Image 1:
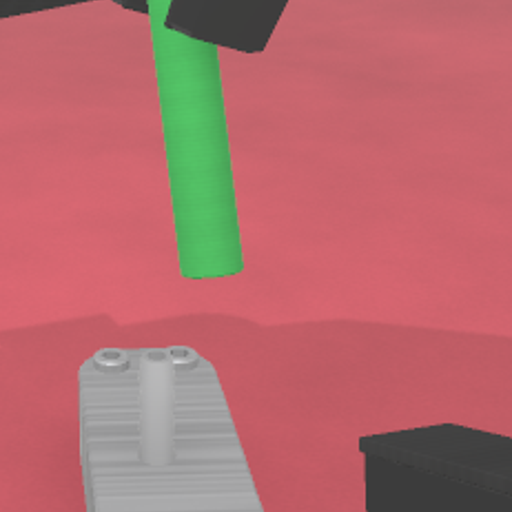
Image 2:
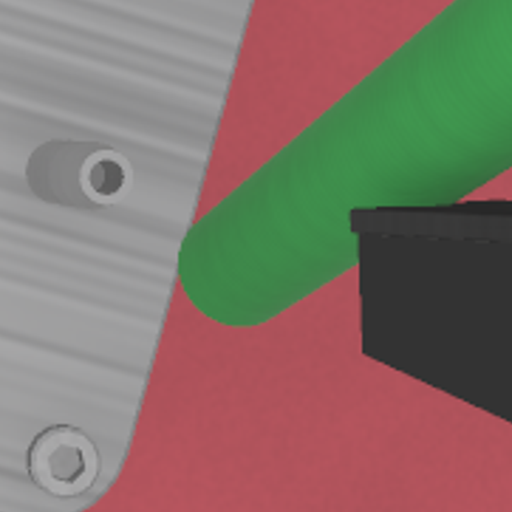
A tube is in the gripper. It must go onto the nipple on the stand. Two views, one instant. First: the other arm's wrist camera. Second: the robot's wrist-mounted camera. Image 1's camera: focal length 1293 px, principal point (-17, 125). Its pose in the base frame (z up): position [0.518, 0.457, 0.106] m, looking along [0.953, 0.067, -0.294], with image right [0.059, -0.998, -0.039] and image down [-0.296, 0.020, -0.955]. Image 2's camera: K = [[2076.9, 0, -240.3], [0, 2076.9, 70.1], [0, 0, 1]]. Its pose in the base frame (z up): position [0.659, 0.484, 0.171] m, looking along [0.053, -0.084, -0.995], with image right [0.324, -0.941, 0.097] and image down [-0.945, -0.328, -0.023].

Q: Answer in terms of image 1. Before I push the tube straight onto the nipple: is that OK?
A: No. Swing the tube's back end 7° right and 15° closer to the camera, pivoting on its leading end. Move the tube 6.8 mm left and 3.0 mm farther from the camera. Then guide it straight on.
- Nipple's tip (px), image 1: (156, 355)
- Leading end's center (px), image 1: (212, 273)
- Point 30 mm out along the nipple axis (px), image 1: (157, 131)
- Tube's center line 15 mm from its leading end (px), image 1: (197, 151)
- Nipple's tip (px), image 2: (106, 177)
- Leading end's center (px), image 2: (235, 269)
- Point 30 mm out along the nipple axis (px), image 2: (248, 192)
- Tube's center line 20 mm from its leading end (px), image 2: (344, 187)
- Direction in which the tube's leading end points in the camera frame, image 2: [-0.08, 0.31, 0.95]
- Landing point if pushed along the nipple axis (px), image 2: (175, 255)
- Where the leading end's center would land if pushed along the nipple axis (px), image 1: (211, 368)
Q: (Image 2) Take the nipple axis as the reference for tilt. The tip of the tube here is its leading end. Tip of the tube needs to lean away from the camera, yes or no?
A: No
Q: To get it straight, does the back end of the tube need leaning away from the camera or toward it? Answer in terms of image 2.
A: Away from the camera
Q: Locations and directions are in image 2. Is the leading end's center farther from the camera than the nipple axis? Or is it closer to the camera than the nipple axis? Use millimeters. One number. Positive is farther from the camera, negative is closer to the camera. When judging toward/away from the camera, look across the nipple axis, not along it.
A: 5.8
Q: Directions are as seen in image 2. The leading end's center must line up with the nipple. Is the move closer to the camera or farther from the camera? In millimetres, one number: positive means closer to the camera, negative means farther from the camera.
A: 5.8
